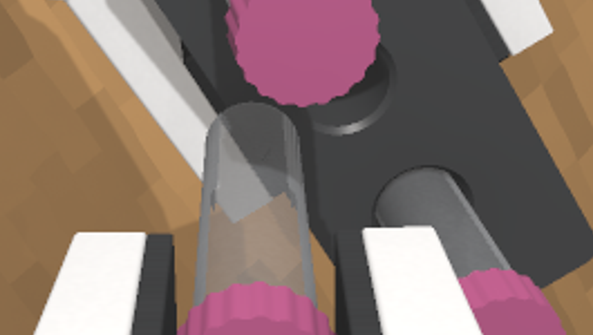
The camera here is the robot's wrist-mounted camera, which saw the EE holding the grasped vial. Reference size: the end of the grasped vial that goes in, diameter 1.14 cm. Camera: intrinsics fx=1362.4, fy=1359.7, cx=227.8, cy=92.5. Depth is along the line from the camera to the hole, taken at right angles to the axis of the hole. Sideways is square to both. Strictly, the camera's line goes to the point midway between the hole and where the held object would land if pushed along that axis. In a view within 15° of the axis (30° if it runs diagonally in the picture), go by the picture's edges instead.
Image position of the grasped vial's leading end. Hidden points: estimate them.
(252, 143)
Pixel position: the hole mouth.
(342, 84)
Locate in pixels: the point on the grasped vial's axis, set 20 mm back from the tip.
(253, 208)
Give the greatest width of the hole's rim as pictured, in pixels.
100
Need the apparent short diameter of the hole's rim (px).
88
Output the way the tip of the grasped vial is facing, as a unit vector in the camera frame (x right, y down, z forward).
[0.01, -0.32, 0.95]
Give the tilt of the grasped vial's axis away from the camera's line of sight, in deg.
20.5
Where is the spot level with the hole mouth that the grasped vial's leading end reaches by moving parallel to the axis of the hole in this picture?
(245, 127)
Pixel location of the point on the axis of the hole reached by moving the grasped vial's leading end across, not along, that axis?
(351, 99)
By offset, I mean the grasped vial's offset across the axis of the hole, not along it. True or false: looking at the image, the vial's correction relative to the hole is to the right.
True
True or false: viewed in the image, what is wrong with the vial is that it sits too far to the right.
False
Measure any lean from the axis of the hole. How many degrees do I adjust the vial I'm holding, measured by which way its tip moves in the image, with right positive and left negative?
-6.0°
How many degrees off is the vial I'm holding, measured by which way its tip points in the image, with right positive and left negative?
6.0°
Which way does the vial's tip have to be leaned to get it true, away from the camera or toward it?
Toward
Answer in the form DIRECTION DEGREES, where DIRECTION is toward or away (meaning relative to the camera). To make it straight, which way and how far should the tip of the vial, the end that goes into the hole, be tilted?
toward 8.3
